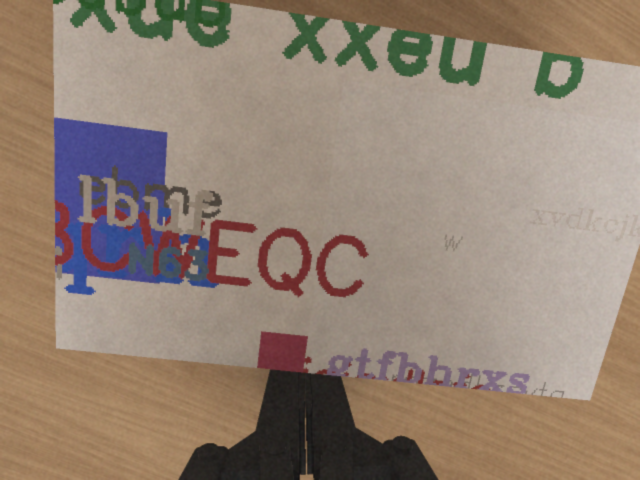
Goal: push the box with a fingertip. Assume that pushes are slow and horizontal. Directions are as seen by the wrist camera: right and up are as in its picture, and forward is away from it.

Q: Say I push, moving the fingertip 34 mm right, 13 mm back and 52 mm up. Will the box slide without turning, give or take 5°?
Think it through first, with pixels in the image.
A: The push goes from (304, 397) to (423, 228).
In the image, it goes mostly up.
The center of mass is at (345, 193). Projected to the push's height, it's at (338, 179).
The push's line passes right of the center of mass.
Pushing up, right of the center of mass, turns it counterclockwise.
Answer: No.
